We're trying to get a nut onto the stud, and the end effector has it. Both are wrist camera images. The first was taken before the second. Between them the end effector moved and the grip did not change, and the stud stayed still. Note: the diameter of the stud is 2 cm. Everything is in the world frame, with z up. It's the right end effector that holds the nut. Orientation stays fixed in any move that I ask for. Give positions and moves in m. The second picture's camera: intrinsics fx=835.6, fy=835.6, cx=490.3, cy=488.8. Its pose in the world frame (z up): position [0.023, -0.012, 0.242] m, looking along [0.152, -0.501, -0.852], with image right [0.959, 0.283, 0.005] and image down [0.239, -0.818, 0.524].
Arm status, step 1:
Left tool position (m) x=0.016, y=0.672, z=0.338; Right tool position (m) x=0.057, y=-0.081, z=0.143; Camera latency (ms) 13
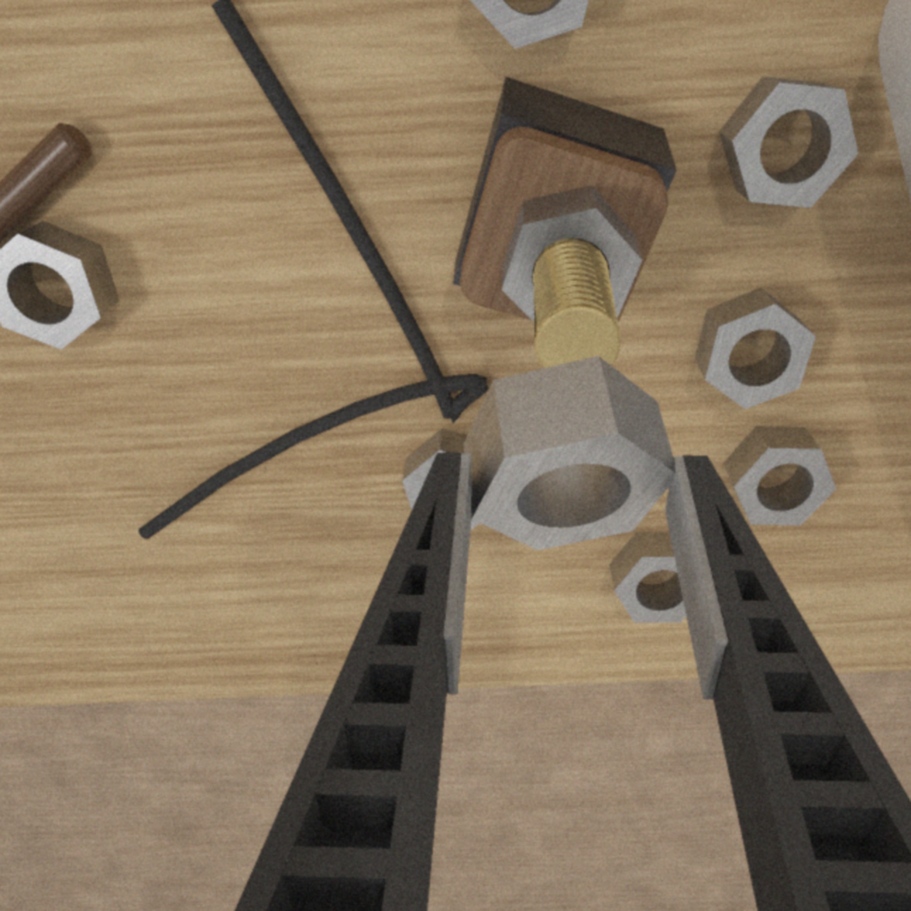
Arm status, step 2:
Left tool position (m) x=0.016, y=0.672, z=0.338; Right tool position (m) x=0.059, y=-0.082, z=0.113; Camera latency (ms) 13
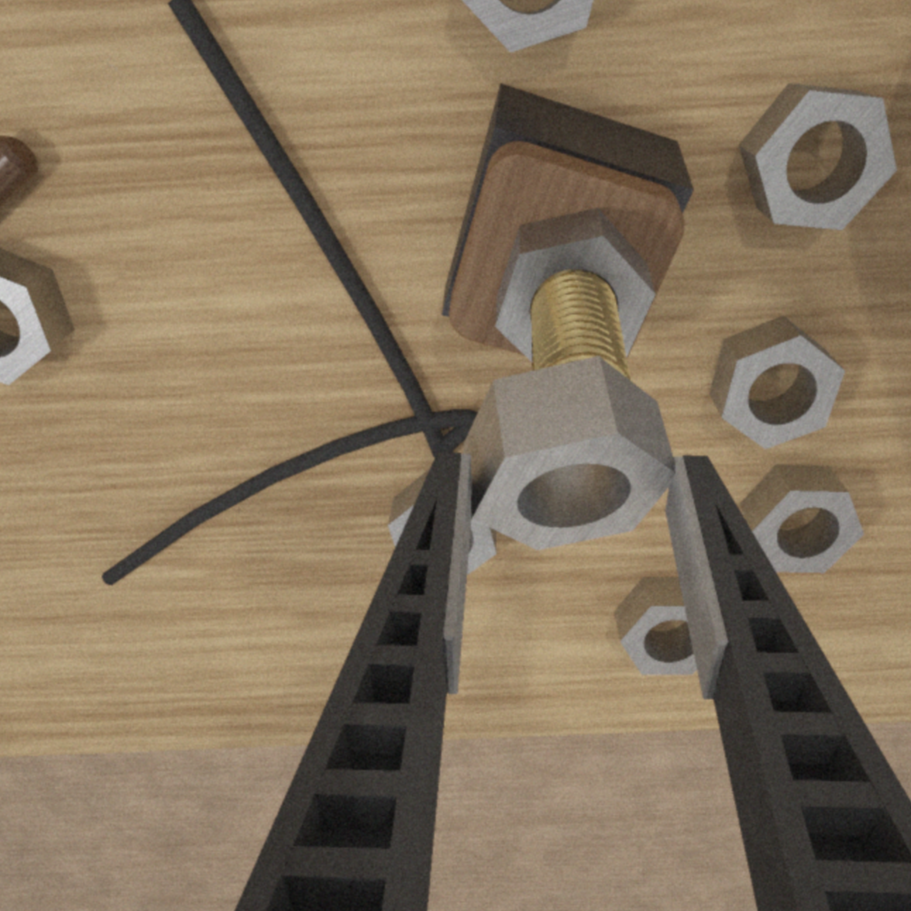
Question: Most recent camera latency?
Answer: 13 ms
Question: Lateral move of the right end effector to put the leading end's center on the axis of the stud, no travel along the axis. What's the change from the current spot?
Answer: x=0.005, y=0.002, z=0.000
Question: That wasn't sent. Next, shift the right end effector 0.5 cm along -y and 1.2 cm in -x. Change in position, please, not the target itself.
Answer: x=-0.012, y=-0.005, z=0.000
